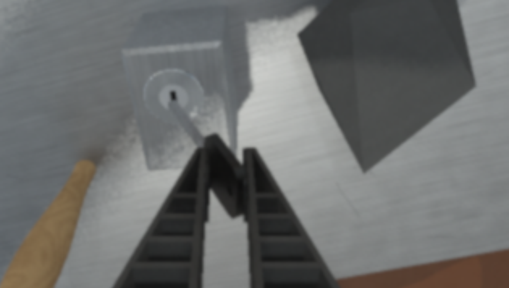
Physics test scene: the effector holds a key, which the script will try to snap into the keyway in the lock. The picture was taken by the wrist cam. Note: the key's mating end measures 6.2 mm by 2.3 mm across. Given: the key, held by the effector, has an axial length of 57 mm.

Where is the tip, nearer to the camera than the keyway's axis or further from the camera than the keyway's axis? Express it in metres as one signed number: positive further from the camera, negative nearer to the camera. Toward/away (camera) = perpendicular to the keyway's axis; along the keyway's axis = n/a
-0.0025
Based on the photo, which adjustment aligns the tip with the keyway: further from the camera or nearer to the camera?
Further
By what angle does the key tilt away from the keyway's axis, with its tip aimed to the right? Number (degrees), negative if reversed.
-32
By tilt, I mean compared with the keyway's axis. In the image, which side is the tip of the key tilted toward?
Left
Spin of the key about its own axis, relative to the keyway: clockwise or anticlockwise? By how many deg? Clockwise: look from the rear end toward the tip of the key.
Can't tell exactly from this view: probably between 31 degrees clockwise and 1 degree clockwise. I'd look again from closer, or from another side.
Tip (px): (170, 103)
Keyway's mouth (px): (173, 97)
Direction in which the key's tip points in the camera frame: [-0.47, -0.55, 0.69]
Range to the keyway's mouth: 20.5 cm
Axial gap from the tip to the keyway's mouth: 0.0098 m
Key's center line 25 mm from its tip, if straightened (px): (160, 136)
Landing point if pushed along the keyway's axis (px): (173, 92)
